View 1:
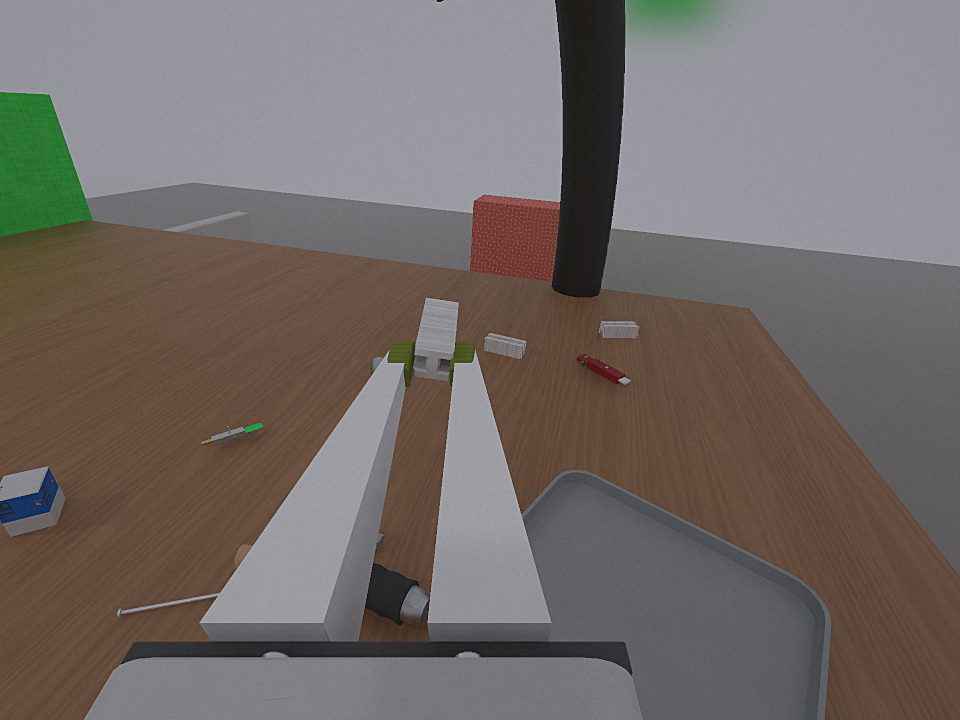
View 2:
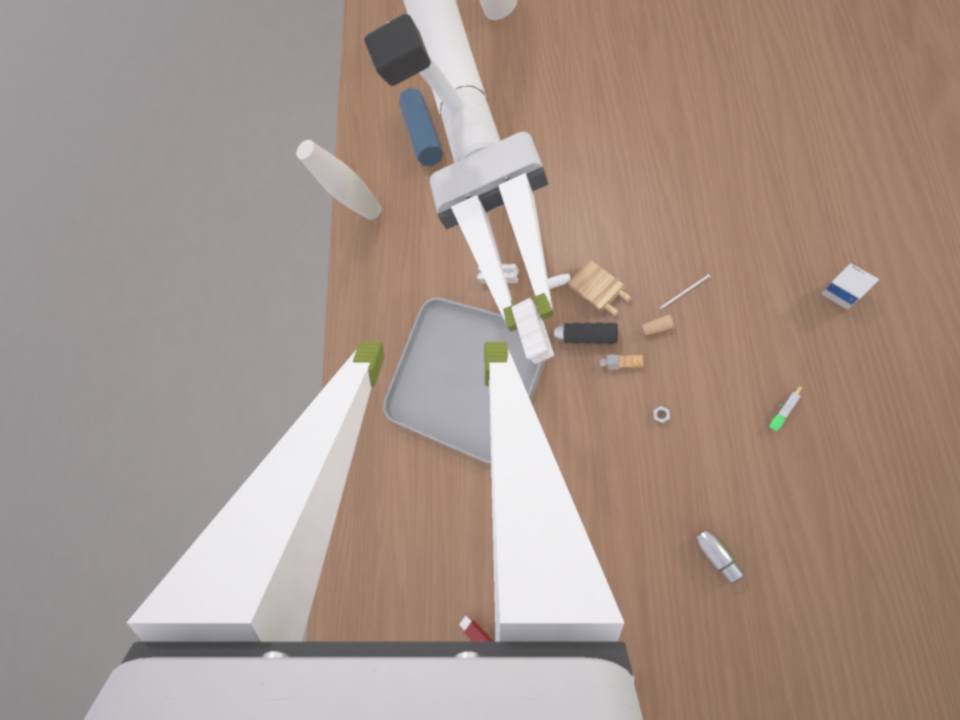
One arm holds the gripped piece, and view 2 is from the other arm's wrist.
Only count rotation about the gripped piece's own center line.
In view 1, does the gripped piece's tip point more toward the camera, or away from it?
Away
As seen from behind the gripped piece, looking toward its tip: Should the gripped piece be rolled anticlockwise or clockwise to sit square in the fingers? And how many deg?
Anticlockwise, 10°
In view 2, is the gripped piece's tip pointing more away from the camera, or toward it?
Toward
